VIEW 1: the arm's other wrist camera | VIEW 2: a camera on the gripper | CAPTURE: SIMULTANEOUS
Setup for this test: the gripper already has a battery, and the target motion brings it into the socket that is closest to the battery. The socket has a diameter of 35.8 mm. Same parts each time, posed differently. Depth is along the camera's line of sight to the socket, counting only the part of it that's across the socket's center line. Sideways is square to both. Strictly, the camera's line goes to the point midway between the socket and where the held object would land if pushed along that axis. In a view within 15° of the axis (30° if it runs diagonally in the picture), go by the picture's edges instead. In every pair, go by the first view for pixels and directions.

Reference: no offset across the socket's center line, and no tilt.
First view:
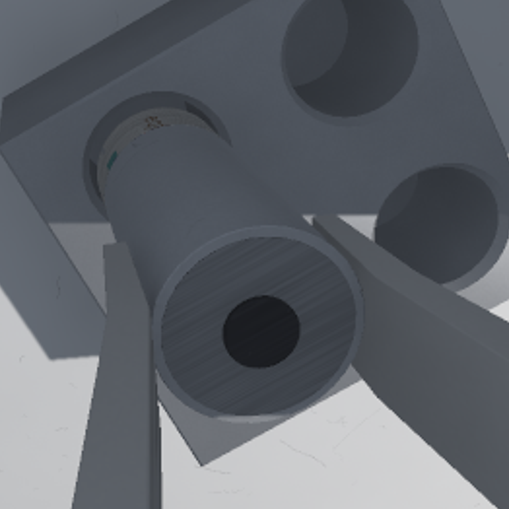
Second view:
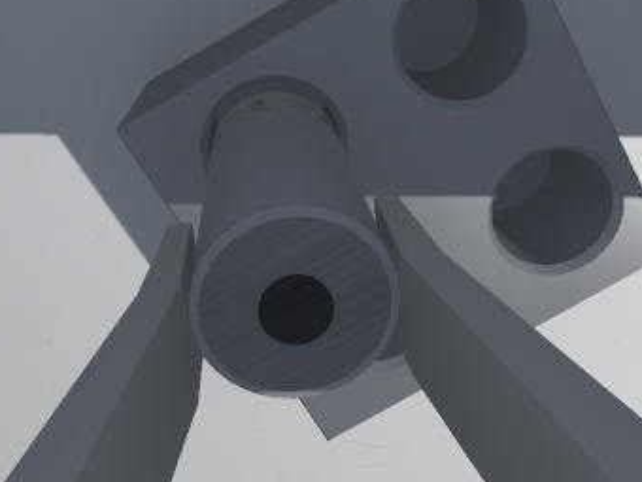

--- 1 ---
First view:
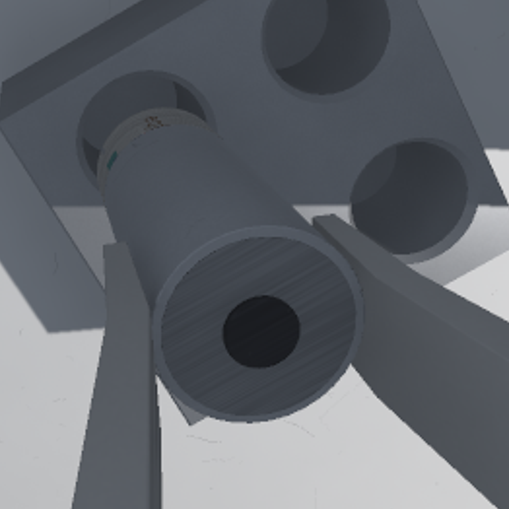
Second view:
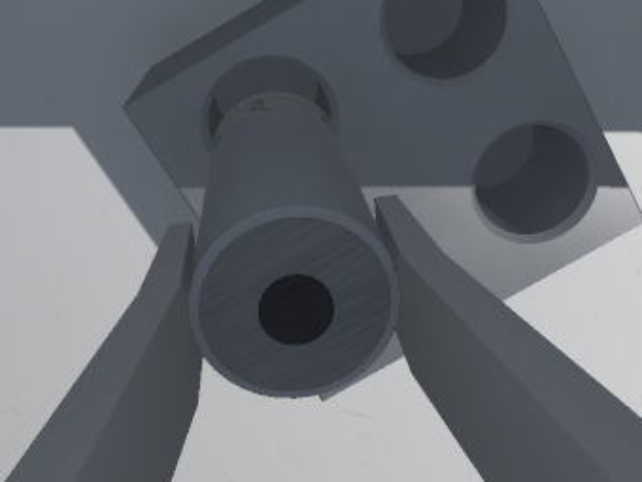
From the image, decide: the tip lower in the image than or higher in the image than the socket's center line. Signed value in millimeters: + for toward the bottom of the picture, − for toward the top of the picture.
2.9

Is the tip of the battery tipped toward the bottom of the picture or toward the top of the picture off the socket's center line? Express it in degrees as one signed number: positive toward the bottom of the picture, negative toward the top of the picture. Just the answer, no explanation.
0

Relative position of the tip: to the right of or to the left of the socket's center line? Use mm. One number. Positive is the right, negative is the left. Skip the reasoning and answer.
0.6
